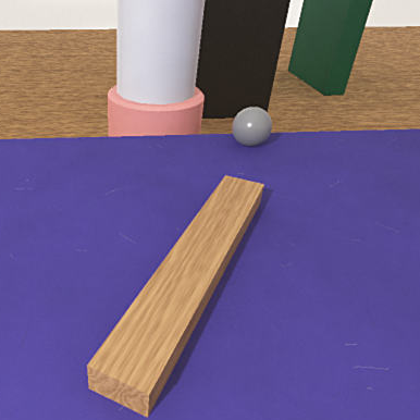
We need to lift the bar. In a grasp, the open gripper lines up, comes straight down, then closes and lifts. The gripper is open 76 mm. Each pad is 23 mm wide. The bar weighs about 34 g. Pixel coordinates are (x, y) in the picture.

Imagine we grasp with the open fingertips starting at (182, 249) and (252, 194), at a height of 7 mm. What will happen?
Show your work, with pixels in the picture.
Way in: a finger hits the bar at (203, 250).
Answer: A finger hits the bar on the way in.
